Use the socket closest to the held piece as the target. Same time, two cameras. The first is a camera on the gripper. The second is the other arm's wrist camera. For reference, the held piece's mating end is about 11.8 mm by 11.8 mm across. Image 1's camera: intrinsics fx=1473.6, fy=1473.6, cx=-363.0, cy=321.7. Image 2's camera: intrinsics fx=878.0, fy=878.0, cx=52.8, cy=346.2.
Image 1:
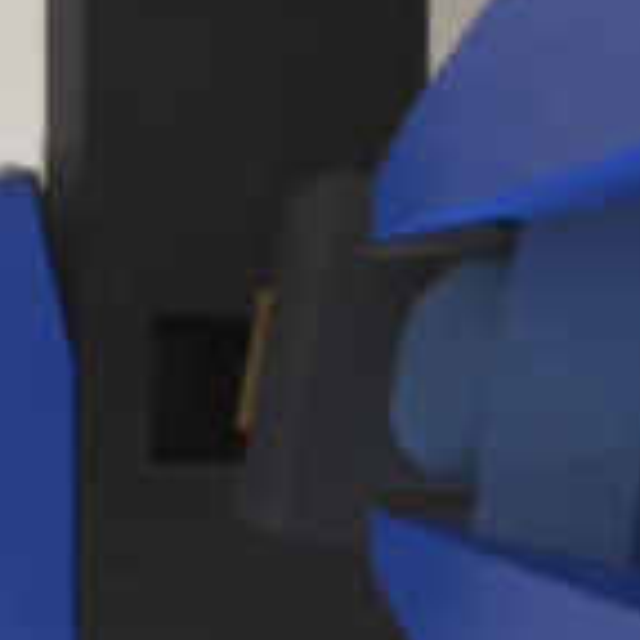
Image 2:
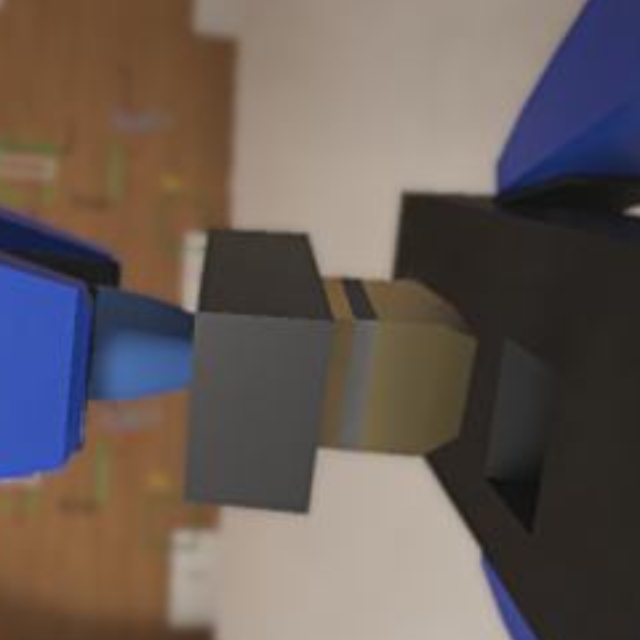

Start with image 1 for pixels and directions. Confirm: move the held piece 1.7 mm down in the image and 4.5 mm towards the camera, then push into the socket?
No. Roll the held piece 9 degrees counterclockwise, as seen from its rear end. Then make that move, and push it straight in.

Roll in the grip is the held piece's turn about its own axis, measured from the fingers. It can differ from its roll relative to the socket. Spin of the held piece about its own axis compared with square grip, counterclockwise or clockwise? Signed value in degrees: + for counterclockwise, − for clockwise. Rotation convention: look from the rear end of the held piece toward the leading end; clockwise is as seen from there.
-9

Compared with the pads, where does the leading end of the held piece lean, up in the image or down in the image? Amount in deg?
0 degrees

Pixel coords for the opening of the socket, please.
(229, 388)

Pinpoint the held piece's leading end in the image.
(304, 370)

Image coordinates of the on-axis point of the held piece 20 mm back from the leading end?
(413, 372)

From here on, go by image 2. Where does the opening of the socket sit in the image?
(517, 430)

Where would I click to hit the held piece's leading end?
(455, 368)

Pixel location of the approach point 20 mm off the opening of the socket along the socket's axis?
(274, 409)

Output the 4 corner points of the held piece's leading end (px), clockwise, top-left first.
(453, 306), (477, 340), (458, 435), (437, 393)

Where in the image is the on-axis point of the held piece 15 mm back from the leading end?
(276, 355)

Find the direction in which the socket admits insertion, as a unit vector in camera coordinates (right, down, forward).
[0.98, 0.08, -0.18]

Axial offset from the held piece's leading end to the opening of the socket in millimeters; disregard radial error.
5.1 mm

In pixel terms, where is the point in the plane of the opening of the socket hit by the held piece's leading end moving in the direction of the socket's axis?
(519, 373)

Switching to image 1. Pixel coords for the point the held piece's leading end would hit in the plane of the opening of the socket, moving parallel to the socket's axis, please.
(281, 370)
